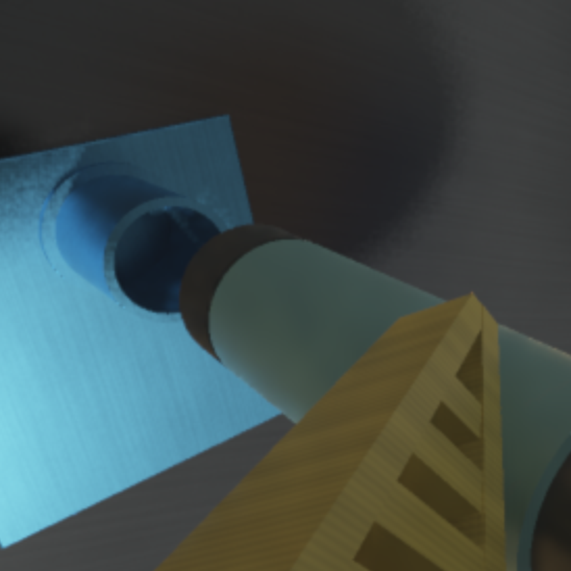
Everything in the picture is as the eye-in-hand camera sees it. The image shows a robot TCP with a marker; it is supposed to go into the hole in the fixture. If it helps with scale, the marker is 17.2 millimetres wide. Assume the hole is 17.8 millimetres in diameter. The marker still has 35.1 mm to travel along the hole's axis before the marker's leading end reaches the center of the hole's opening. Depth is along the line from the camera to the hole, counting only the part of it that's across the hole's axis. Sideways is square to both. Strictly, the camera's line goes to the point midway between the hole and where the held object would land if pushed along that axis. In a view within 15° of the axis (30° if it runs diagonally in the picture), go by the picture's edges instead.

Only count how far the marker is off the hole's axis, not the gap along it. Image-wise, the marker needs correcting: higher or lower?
Lower
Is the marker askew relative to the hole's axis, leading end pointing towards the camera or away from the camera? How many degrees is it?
Away, 1°
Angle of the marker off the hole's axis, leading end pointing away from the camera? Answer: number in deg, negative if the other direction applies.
1
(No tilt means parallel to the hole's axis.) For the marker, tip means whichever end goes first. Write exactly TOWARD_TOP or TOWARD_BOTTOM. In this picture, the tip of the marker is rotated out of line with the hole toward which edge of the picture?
TOWARD_TOP
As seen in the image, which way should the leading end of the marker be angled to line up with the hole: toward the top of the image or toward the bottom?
bottom
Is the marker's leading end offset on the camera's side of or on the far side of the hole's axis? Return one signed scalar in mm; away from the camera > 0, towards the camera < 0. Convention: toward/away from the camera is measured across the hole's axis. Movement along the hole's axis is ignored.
-6.2
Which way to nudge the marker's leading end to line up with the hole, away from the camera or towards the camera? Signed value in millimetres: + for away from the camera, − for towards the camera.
6.2
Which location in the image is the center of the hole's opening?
(173, 260)
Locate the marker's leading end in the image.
(248, 291)
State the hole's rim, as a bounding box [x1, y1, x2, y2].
[113, 206, 226, 314]
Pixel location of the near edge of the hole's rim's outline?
(122, 233)
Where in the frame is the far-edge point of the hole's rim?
(218, 285)
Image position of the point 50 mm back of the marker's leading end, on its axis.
(532, 462)
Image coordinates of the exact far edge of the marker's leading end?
(295, 316)
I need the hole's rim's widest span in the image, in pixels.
115 px
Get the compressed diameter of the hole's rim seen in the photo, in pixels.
106 px
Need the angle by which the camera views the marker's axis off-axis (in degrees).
29°
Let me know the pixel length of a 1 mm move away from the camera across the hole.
6.2
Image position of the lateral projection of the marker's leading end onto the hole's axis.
(281, 320)
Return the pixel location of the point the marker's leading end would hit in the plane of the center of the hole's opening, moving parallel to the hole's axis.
(142, 235)
